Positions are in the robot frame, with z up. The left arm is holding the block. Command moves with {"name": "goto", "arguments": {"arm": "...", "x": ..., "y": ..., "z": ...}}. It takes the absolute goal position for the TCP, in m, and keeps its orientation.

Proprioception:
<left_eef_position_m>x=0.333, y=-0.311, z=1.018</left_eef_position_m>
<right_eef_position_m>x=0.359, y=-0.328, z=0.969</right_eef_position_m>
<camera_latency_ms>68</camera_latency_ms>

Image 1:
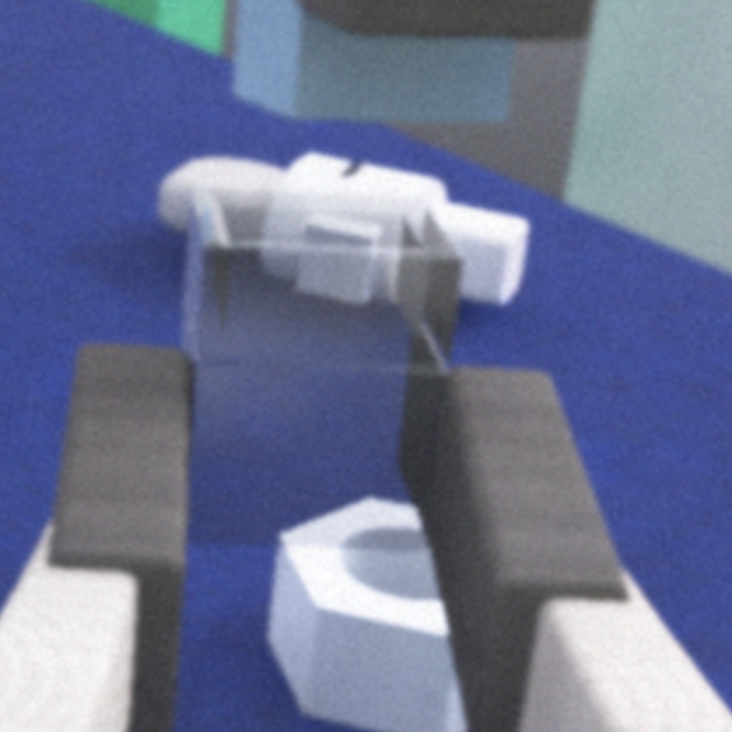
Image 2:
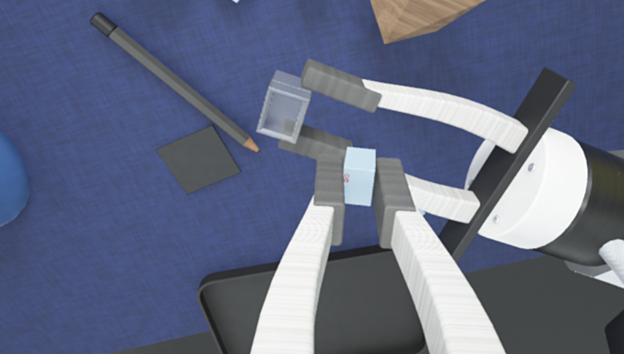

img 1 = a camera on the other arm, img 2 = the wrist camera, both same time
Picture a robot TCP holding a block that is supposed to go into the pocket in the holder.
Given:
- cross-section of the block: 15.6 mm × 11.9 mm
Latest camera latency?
68 ms

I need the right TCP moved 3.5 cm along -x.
{"name": "goto", "arguments": {"arm": "right", "x": 0.324, "y": -0.328, "z": 0.969}}
